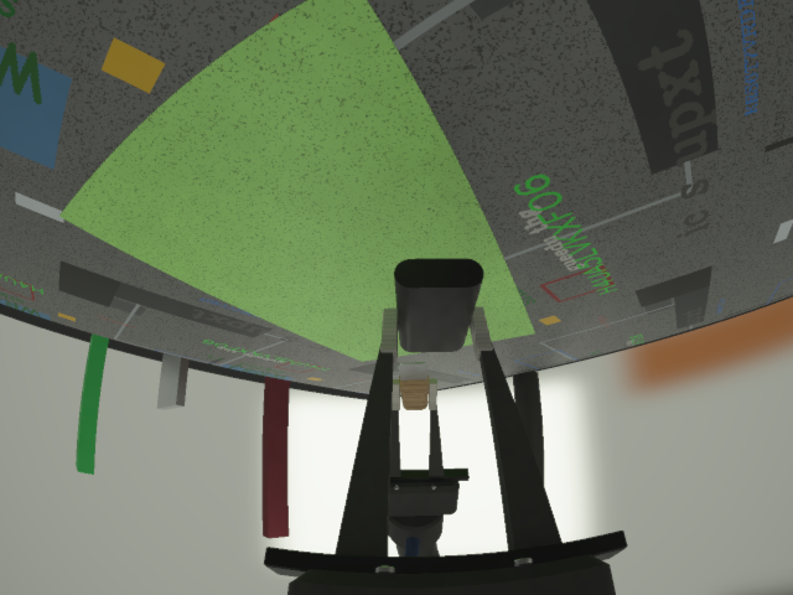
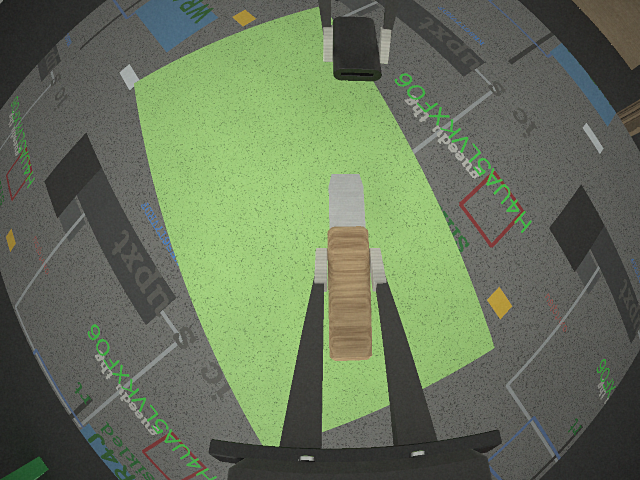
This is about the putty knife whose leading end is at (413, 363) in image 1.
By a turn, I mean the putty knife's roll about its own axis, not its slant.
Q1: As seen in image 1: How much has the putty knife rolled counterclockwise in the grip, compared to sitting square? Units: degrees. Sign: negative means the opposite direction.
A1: 0
